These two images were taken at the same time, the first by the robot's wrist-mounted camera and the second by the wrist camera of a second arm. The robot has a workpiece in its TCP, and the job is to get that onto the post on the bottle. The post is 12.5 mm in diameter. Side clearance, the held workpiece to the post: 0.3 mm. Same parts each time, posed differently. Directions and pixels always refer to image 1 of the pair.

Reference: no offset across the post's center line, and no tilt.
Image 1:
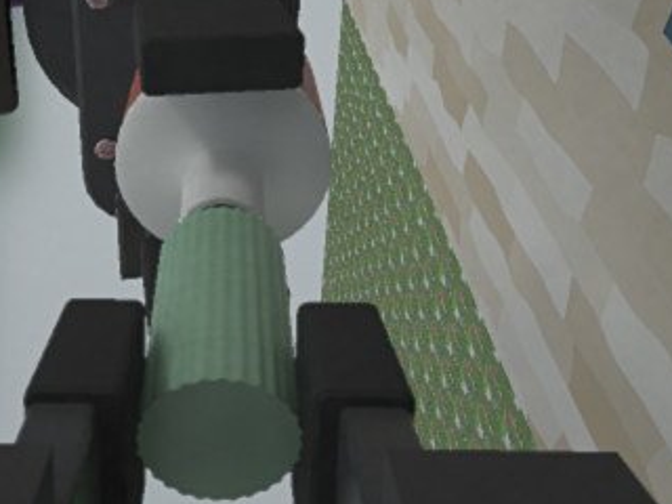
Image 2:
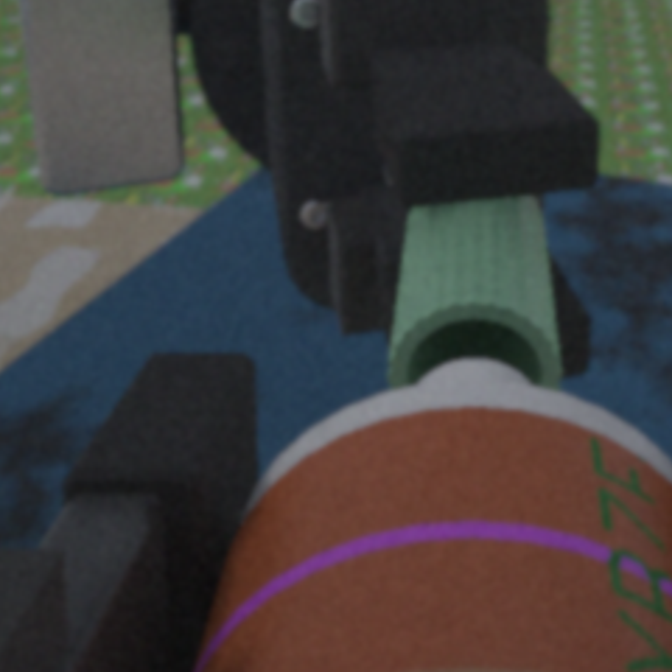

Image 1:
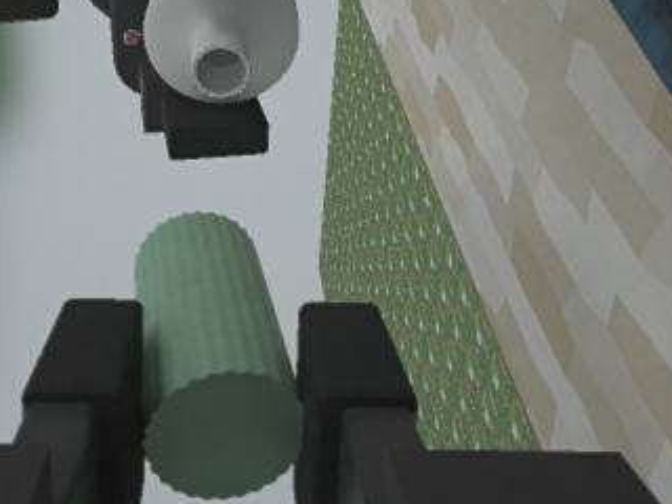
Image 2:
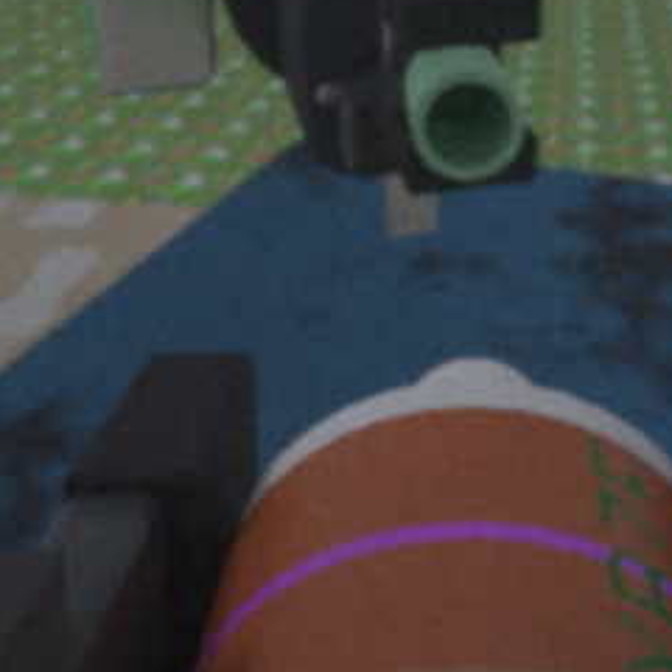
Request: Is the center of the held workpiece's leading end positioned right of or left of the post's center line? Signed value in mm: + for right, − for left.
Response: -3

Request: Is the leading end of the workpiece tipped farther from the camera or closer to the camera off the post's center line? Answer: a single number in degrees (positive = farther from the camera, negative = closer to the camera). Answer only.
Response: 6

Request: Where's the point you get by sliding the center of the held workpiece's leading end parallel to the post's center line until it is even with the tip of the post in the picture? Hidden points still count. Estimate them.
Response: (208, 66)

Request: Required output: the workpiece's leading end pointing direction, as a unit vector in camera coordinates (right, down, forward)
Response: [-0.14, -0.36, 0.92]

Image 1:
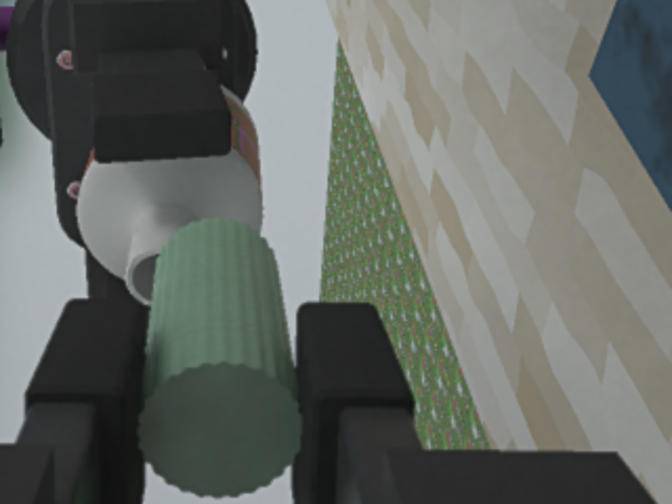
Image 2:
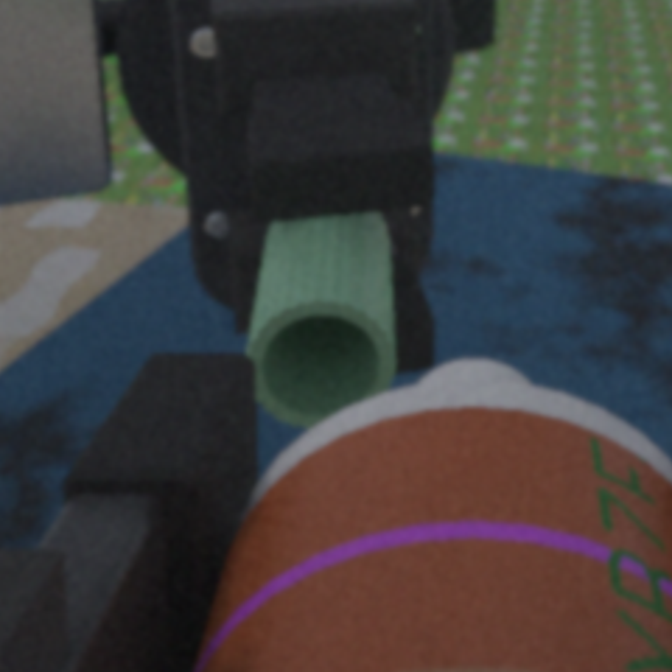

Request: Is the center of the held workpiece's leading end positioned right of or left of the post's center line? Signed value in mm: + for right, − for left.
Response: 8

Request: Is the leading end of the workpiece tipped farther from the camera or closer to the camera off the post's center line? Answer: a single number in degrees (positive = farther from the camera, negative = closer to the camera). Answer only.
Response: 6

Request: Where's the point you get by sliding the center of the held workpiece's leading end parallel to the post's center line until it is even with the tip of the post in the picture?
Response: (218, 192)

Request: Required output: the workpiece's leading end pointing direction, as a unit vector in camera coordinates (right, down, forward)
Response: [-0.03, -0.31, 0.95]
